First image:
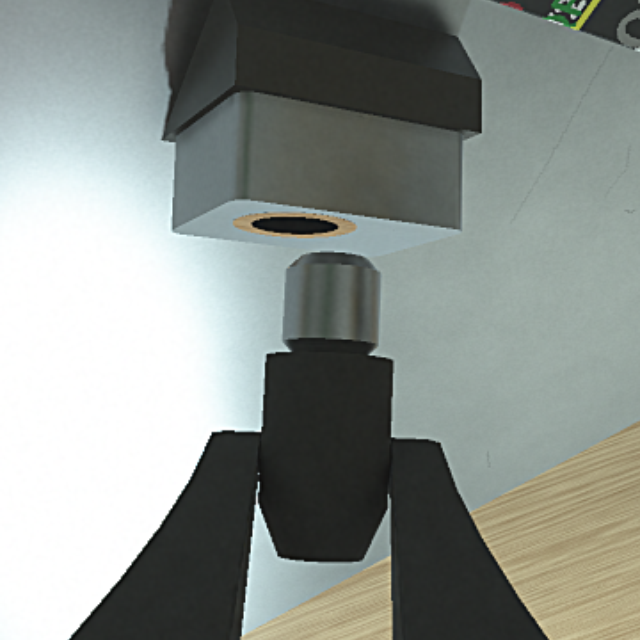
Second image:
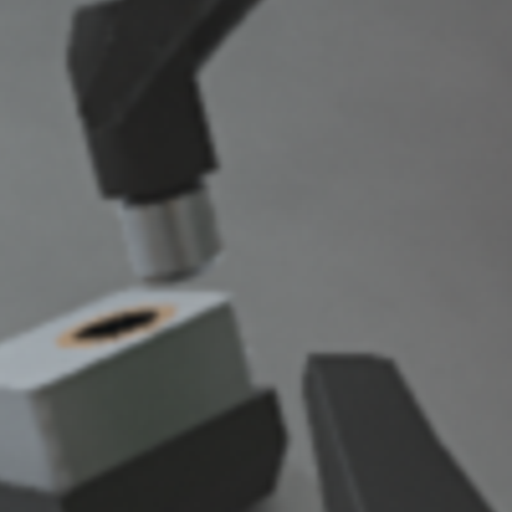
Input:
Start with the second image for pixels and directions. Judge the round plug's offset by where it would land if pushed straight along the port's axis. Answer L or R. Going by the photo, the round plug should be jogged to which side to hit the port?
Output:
L

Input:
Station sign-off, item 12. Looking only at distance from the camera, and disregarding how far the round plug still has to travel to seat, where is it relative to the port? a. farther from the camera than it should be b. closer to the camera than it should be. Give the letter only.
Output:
b

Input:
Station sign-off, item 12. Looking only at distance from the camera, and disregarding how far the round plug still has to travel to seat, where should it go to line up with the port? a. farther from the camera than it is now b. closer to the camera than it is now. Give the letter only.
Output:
a
